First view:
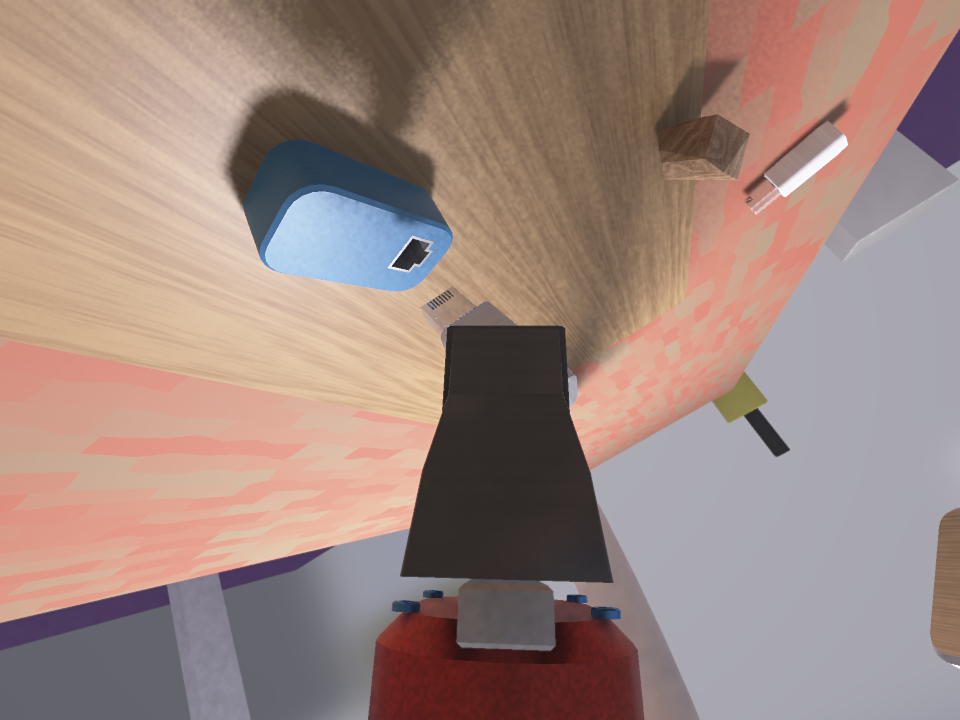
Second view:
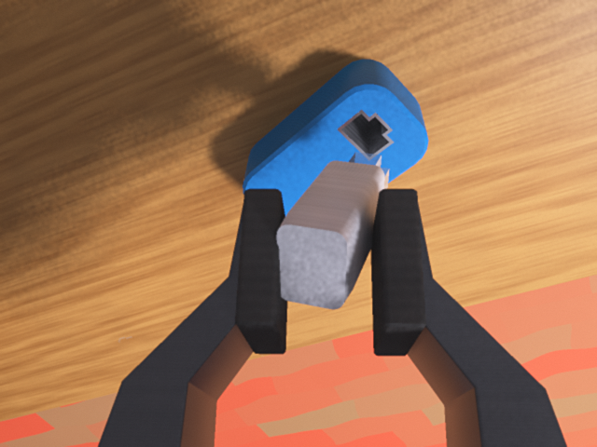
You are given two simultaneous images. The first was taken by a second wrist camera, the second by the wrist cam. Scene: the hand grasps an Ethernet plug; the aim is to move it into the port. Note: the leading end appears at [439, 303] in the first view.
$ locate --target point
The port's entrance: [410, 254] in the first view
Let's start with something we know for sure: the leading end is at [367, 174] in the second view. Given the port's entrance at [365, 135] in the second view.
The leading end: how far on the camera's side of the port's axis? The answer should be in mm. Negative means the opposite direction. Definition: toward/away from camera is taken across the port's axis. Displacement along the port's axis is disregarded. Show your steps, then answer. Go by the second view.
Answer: The second view: leading end at [367, 174], port at [365, 135]
The first view: leading end at [439, 303], port at [410, 254]
Let g be the gap along the axis, d the offset away from the second view's camera, and s the offset to the right in the second view
s ≈ -0.5 mm
In the second view it looks 9.8 mm out along the axis: 0.5 g + 0.87 d = 9.8
In the first view it looks 16.2 mm out along the axis: 0.79 g + 0.61 s = 16.2
Solving: g = 20.9 mm, d = -0.7 mm
Final answer: 0.7

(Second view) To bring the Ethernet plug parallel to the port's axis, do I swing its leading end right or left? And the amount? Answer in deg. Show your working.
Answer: Leading end at [367, 174]
30 mm back along its center line: [337, 224]
If it were straight, that would be at [374, 253]
The difference has a component of 33.5 px left
At about 4.76 px/mm, that's 33.5 / 4.76 = 7.0 mm
Its tail end leans asin(7.0 / 30) = 13° that way, so its leading end points right
Final answer: Left, 13°

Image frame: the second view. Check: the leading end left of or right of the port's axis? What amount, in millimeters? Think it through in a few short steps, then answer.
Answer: Leading end at [367, 174], port at [365, 135]
Gap along the axis ≈ 20.9 mm
Pushed straight in, it lands at [363, 133]
Its miss has a component of 1.8 px left
Scale that way ≈ 3.56 px/mm
Offset = 1.8 / 3.56 = 0.5 mm
Final answer: Left, 0.5 mm

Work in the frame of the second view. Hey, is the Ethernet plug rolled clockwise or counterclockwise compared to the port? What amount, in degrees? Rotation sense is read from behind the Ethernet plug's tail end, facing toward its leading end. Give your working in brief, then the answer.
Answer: Across its leading end, its midline runs from [350, 172] to [384, 176]
Matched to the port, that would run from [354, 184] to [380, 165]
So it's rolled about 42° clockwise
Final answer: Clockwise, 42°

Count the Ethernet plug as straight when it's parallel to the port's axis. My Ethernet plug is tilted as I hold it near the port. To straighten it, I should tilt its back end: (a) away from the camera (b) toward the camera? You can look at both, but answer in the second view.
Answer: a

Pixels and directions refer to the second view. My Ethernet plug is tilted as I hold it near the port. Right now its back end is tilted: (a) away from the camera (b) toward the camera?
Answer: b
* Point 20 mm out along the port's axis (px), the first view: [436, 303]
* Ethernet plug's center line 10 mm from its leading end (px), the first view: [458, 321]
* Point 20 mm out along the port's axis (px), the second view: [369, 175]
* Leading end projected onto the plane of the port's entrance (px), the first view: [412, 253]

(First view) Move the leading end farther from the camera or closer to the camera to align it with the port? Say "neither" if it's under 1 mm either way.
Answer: neither
